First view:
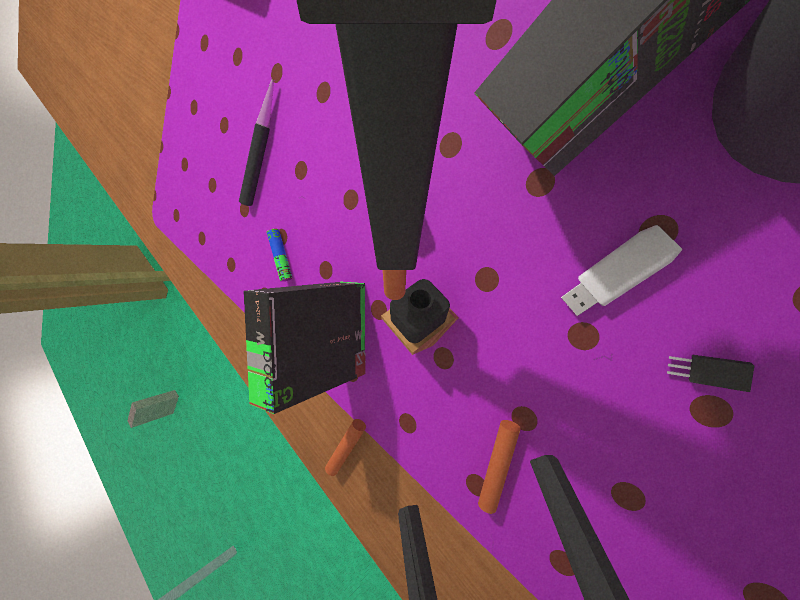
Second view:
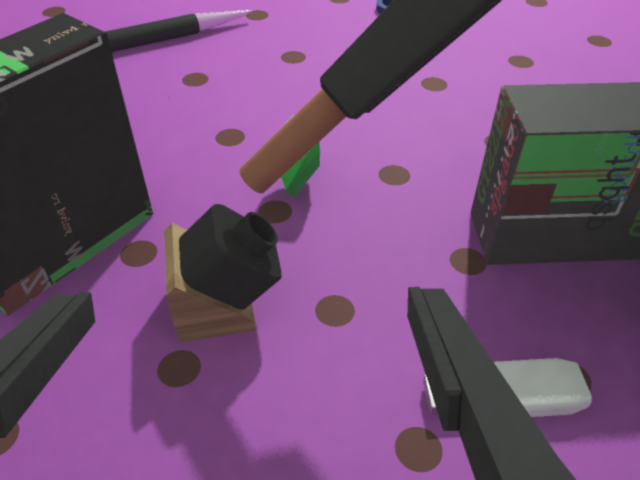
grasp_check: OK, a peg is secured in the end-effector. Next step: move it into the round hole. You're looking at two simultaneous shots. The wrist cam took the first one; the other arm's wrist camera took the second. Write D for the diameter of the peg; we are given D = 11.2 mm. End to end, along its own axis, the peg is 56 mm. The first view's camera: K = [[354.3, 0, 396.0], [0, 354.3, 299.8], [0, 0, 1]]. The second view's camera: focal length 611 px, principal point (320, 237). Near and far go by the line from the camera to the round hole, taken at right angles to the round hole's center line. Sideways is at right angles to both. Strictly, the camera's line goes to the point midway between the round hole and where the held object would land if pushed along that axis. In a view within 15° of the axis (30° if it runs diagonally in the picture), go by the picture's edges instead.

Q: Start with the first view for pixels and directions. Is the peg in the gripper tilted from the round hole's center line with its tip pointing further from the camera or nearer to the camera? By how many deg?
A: 0 deg

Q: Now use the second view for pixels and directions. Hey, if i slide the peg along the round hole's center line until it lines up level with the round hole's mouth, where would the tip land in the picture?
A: (235, 196)

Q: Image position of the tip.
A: (252, 180)

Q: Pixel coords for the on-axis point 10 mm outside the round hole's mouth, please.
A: (282, 210)

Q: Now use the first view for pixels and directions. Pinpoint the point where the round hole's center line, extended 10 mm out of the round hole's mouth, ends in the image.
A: (421, 290)

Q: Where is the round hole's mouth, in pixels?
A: (420, 298)

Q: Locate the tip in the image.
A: (394, 290)

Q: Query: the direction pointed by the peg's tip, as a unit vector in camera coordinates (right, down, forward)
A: [0.00, 0.43, 0.90]

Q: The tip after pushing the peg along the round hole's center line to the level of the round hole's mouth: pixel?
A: (394, 297)

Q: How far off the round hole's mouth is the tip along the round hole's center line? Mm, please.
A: 8.4 mm

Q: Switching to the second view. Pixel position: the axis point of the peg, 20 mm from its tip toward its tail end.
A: (294, 140)

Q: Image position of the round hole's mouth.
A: (262, 228)

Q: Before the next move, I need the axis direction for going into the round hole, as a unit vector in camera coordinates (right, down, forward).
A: [-0.70, 0.59, 0.39]

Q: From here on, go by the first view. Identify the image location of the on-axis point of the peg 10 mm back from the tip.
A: (394, 281)
